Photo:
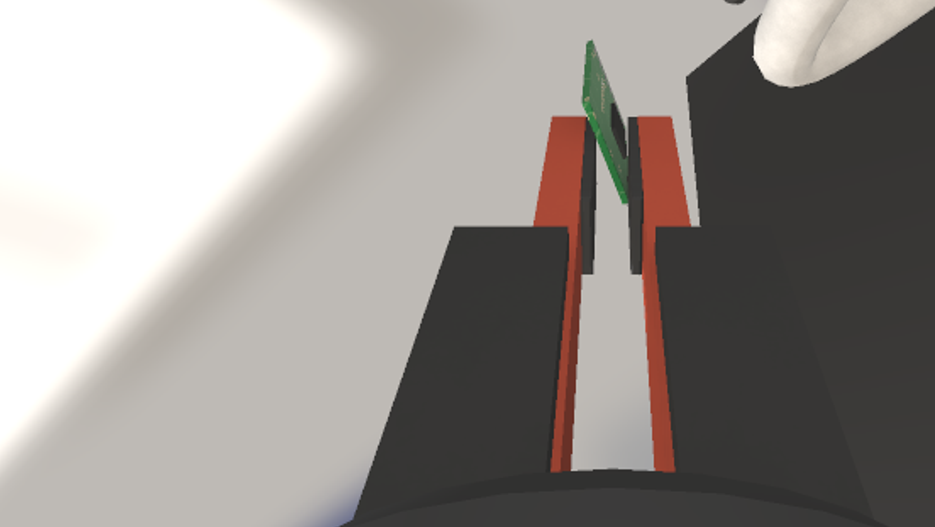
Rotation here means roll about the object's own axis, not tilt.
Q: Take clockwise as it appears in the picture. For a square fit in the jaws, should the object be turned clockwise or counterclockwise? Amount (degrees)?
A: 19° clockwise
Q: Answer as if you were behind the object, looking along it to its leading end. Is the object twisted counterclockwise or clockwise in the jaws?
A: counterclockwise
